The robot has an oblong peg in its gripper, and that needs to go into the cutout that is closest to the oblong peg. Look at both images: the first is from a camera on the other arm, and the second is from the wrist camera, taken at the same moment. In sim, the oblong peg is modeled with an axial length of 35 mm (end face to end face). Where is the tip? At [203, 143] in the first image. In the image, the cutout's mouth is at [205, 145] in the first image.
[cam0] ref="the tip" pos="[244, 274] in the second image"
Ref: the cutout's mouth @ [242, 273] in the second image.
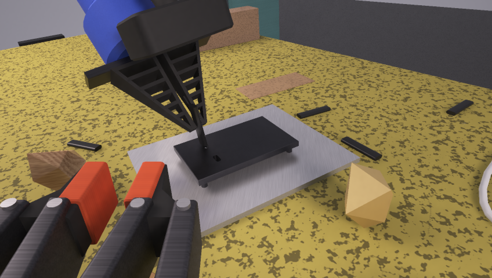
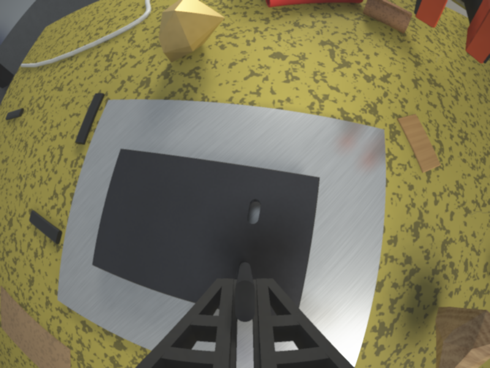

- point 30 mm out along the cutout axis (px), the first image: [199, 112]
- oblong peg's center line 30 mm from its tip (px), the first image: [194, 111]
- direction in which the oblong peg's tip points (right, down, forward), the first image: [0.15, 0.82, 0.55]
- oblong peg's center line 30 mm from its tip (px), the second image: [244, 295]
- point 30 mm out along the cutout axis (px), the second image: [228, 289]
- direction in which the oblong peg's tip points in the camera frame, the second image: [0.00, 0.23, 0.97]
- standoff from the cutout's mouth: 2 mm
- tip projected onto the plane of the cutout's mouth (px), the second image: [245, 274]
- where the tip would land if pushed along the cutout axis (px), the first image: [203, 145]

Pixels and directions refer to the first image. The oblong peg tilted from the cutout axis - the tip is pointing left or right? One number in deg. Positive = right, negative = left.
+5.1

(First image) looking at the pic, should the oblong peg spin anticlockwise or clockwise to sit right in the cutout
clockwise

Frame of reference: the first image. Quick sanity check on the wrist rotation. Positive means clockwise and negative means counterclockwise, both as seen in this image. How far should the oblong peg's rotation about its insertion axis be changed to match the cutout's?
10.7°

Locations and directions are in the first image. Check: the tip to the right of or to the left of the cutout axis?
left

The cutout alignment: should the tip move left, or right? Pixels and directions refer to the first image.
right
